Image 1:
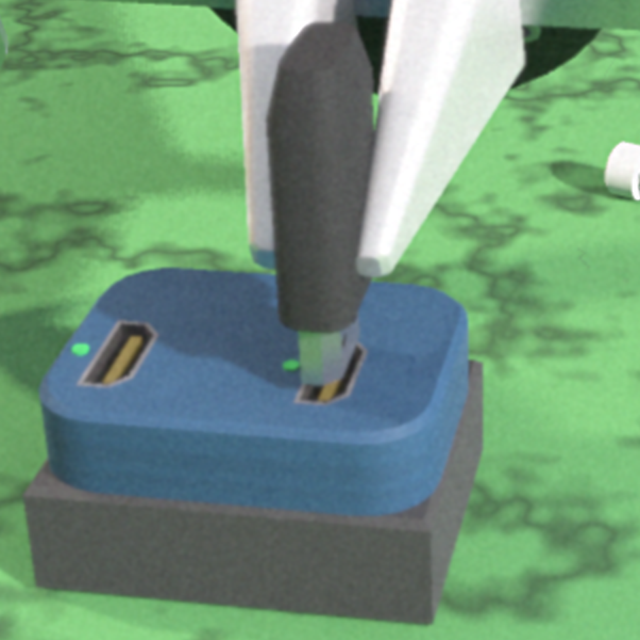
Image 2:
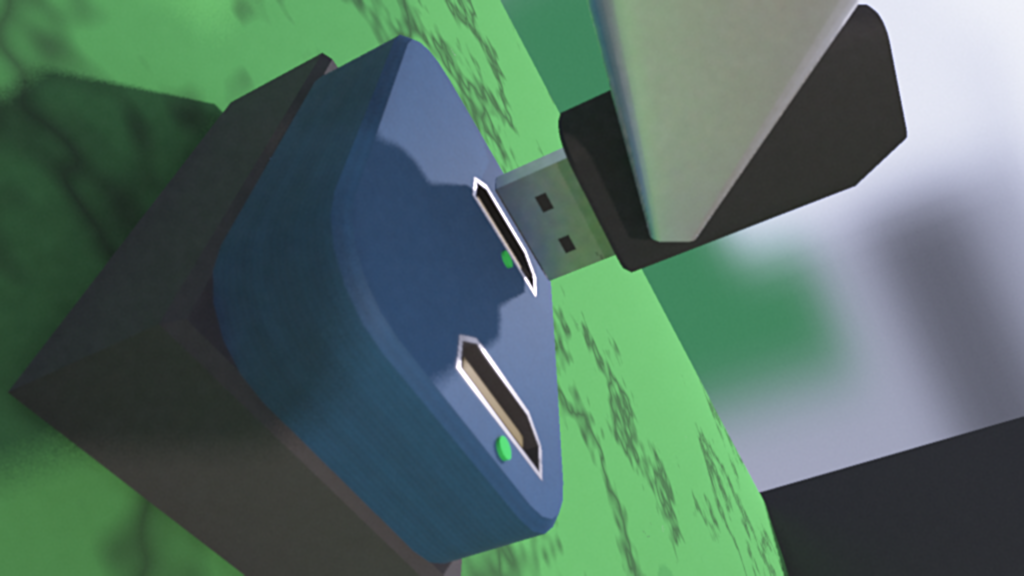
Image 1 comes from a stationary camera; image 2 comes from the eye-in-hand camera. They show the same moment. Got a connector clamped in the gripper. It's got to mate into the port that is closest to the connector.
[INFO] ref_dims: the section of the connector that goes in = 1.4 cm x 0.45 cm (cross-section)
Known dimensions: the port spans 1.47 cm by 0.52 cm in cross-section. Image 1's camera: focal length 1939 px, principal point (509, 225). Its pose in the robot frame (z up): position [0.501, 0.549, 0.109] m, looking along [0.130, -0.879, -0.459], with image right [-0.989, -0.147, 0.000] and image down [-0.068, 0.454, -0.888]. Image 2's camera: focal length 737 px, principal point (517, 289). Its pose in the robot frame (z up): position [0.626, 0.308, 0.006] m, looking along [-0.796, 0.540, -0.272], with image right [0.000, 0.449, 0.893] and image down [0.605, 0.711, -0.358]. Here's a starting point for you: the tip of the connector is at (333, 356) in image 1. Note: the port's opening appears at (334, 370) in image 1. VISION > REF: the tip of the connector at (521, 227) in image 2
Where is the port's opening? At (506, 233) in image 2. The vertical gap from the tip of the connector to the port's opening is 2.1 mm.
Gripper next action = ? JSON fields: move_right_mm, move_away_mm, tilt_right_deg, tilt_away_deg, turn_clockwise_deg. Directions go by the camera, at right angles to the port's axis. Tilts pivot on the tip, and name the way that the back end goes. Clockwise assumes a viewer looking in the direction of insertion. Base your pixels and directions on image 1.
{"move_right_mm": 0.0, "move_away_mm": 0.1, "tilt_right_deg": 0, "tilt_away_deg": 0, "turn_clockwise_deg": 0}
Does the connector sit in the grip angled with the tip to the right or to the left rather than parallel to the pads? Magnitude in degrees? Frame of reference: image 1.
0°
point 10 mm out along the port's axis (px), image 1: (330, 300)
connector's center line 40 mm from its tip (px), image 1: (318, 56)
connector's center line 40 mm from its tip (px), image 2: (872, 79)
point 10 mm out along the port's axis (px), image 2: (584, 200)
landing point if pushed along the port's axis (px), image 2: (506, 234)
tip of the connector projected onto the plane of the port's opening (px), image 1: (334, 371)
